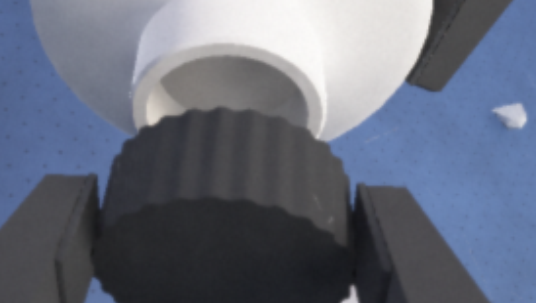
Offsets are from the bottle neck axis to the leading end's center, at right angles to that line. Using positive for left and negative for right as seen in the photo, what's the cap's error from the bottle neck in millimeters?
-0.9 mm

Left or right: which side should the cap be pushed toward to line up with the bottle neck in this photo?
left

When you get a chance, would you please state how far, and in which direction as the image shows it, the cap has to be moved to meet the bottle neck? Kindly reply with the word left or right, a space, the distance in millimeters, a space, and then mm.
left 0.9 mm

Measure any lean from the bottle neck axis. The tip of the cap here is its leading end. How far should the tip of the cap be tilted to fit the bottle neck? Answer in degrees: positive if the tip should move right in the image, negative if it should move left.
-2°

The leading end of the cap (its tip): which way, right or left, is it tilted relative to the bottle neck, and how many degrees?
Right, 2°

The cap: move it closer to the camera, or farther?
Closer

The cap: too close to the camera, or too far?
Too far

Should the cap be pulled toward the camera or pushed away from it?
pulled
